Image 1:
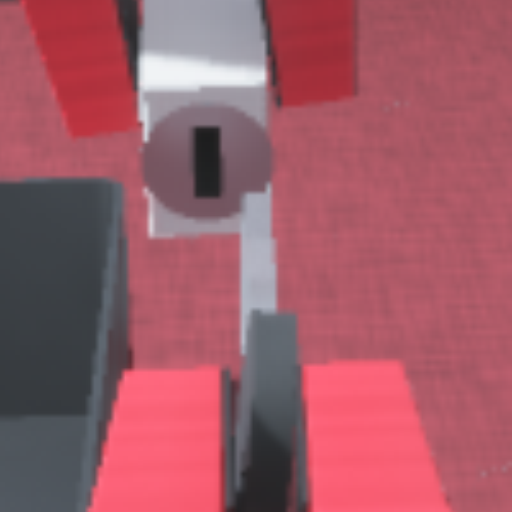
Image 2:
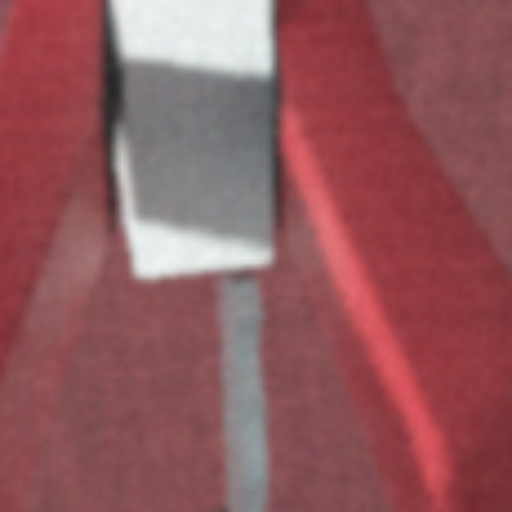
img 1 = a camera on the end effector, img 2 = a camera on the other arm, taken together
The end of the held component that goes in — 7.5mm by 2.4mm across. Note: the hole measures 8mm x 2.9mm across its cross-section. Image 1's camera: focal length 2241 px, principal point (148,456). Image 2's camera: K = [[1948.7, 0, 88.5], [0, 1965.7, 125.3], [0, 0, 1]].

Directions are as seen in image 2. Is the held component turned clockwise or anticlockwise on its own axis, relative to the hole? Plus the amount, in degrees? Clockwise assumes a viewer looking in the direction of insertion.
clockwise, 7 deg

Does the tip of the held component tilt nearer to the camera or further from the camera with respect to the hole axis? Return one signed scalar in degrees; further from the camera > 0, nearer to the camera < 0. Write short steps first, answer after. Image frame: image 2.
Tip at (240,275)
20 mm back along its center line: (245,433)
If it were straight, that would be at (243,422)
The difference has a component of 11.7 px nearer to the camera
At about 6.94 px/mm, that's 11.7 / 6.94 = 1.7 mm
Its rear end leans asin(1.7 / 20) = 5° that way, so its tip points further from the camera
Answer: 5

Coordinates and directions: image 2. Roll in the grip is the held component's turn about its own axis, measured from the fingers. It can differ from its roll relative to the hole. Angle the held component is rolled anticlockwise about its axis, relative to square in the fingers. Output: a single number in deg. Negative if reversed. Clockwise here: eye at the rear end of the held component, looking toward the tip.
-7
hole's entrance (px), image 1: (207,162)
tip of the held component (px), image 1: (255,208)
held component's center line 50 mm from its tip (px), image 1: (265,476)
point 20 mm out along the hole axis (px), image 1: (208,264)
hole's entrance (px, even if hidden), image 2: (192,213)
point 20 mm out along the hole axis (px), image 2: (198,368)
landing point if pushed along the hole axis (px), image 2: (239,204)
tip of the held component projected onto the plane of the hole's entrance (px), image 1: (253,165)
